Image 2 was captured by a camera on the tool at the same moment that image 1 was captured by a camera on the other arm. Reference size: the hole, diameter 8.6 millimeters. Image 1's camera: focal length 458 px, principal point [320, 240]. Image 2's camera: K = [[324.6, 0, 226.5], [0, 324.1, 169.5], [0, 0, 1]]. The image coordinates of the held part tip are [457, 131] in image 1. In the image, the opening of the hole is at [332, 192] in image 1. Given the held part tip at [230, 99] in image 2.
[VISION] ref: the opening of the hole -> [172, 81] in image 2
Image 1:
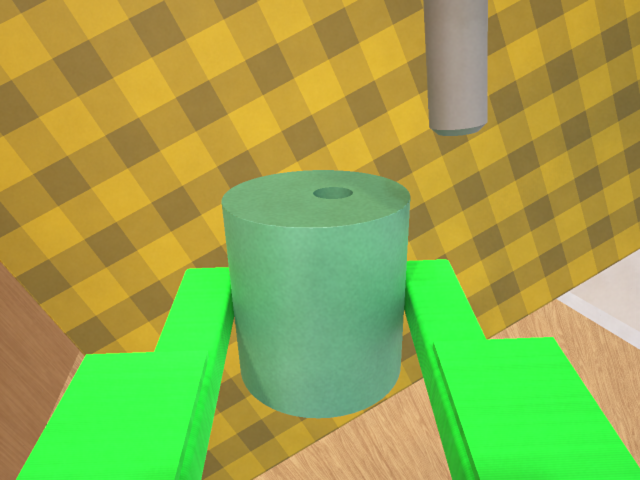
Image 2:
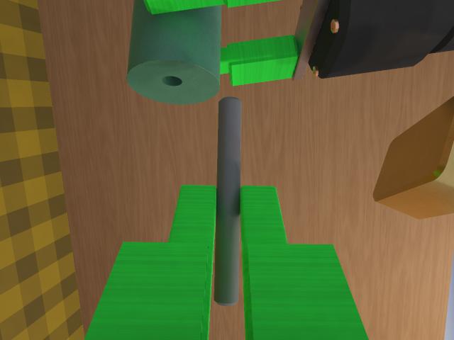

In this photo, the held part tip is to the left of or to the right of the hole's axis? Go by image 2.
right
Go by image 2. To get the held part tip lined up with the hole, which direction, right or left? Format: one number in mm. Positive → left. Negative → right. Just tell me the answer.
+22.8
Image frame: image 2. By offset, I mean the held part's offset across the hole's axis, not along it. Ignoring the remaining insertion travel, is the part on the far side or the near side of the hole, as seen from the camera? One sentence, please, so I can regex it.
It is on the near side.
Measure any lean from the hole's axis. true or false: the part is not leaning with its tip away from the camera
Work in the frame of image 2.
true
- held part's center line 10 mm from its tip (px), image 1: [456, 60]
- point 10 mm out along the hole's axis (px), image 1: [332, 146]
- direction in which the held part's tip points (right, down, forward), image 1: [0.14, 0.91, 0.38]
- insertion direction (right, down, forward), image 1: [0.02, 0.92, 0.39]
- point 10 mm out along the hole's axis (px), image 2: [170, 102]
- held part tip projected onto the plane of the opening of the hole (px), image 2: [230, 57]
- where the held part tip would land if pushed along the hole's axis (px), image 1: [448, 236]
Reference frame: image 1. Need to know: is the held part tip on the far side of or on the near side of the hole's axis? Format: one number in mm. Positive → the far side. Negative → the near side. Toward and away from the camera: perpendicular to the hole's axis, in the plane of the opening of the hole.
-22.7
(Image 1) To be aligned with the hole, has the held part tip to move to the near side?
no
